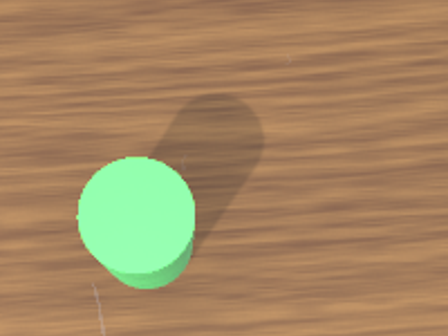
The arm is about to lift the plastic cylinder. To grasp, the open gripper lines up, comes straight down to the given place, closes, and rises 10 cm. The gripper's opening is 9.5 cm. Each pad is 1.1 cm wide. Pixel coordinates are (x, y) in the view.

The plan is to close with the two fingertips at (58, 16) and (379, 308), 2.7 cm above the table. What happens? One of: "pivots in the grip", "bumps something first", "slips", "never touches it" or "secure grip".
never touches it
